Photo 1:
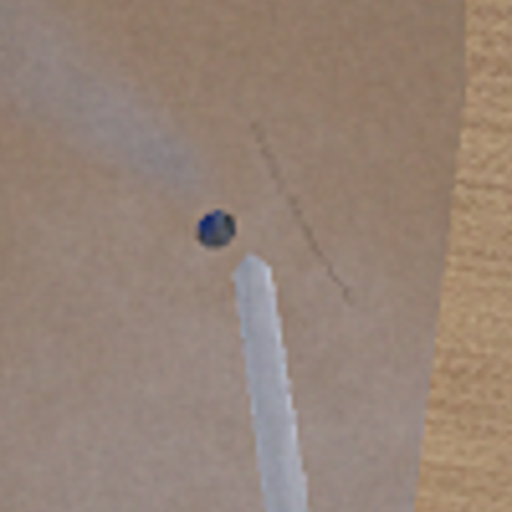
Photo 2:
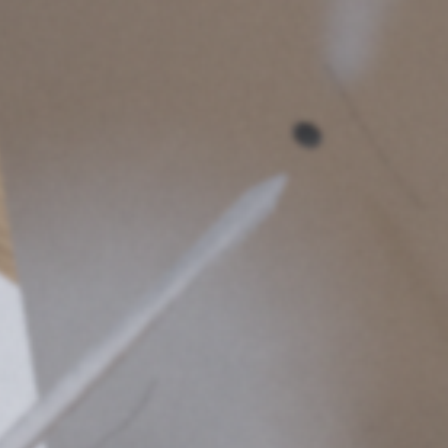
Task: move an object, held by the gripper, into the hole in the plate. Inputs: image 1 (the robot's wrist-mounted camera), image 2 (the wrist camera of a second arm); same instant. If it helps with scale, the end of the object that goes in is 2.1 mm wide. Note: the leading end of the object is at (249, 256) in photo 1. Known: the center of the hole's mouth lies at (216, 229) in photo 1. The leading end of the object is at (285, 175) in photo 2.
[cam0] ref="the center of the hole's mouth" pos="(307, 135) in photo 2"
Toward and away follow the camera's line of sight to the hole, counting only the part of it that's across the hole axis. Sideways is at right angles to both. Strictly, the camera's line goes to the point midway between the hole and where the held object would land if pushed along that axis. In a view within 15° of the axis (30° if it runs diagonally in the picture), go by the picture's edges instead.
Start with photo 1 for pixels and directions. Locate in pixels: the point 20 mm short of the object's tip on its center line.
(270, 395)

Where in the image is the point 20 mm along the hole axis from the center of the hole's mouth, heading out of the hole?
(309, 362)

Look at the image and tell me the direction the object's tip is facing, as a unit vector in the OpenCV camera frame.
[0.13, -0.42, 0.90]

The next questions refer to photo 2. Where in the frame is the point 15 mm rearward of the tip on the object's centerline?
(165, 295)

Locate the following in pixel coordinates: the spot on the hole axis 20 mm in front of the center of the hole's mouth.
(205, 305)

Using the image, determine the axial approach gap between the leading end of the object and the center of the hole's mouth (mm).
6

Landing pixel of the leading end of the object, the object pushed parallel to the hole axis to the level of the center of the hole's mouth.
(312, 129)

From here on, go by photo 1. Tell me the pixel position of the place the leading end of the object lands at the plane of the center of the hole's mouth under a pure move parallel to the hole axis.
(224, 220)

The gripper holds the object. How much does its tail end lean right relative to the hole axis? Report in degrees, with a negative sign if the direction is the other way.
-12

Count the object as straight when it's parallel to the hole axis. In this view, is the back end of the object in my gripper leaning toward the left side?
Yes

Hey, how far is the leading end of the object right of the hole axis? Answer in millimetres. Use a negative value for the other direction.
0

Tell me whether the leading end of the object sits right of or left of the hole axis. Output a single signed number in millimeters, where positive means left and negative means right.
0

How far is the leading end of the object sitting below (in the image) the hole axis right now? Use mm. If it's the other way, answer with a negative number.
-1

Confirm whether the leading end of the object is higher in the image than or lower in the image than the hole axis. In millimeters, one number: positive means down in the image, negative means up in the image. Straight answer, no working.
-1
